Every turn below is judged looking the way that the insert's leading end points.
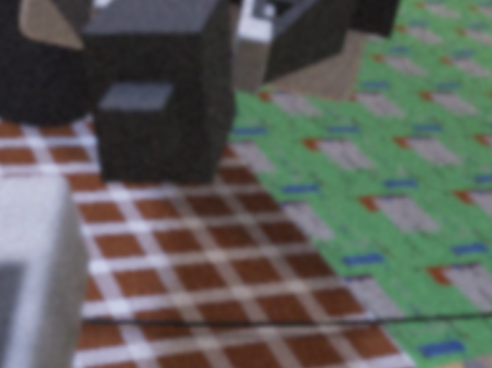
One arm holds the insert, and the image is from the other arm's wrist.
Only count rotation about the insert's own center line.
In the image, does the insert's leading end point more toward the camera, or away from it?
Toward
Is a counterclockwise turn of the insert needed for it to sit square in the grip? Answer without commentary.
Yes
